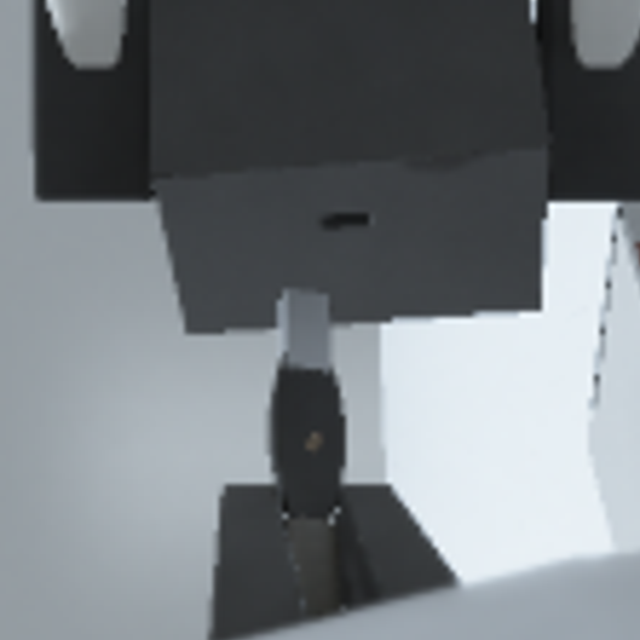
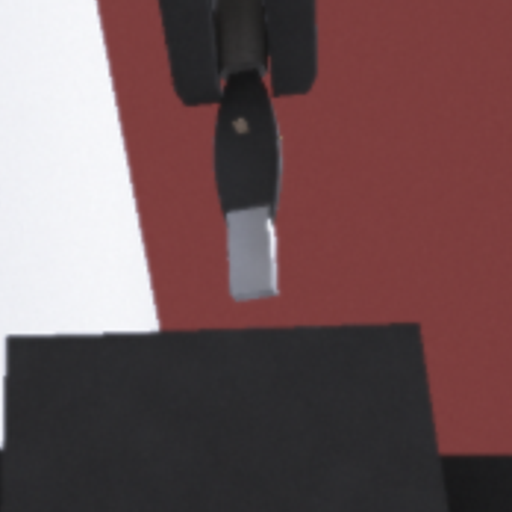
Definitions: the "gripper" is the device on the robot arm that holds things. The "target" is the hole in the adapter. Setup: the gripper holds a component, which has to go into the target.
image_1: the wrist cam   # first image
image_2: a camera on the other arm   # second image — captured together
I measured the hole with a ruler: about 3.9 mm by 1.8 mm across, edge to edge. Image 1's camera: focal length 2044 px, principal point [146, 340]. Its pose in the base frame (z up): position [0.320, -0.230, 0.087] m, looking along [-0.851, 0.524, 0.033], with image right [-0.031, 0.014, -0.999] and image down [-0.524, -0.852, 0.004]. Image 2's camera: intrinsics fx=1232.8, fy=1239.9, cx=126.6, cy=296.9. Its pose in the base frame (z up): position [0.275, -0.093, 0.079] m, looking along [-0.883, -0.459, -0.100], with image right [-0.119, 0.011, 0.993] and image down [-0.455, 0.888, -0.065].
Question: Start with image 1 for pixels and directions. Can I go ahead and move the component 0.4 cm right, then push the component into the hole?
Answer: Not yet. Tilt the component's rear end 4° farther from the camera, pivoting on its tip. Roll it 19° counterclockwise, as seen from its rear end. Then make that move, and guide it straight in.
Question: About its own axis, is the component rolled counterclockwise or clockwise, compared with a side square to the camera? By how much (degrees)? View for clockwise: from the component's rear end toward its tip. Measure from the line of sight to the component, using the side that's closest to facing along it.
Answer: Hard to tell from this view: probably between 61° clockwise and 9° clockwise. A closer look or another angle would help.
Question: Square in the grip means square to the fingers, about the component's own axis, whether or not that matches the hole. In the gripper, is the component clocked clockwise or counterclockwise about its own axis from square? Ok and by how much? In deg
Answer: Unclear from this view: probably between 35° clockwise and 2° counterclockwise. I'd look again from closer, or from another side.
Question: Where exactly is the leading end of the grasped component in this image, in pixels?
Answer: [305, 296]
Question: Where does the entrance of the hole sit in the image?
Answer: [346, 221]
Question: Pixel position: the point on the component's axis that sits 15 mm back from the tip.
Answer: [307, 454]
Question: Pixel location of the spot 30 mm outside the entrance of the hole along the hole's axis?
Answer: [366, 554]
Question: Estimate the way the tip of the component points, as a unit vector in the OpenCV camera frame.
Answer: [0.03, -0.81, 0.59]
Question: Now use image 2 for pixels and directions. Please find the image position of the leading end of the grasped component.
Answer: [253, 295]
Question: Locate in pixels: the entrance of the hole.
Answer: [215, 371]
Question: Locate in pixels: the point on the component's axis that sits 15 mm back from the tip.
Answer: [246, 138]
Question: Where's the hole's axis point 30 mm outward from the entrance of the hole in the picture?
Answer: [196, 71]
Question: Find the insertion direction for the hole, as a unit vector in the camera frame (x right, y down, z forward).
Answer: [0.03, 0.89, -0.46]
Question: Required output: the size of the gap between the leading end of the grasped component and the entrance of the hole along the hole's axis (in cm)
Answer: 0.7
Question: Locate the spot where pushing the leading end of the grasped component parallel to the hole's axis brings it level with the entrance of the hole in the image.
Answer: [260, 371]
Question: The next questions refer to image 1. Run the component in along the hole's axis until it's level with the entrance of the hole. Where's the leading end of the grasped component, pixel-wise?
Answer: [301, 225]
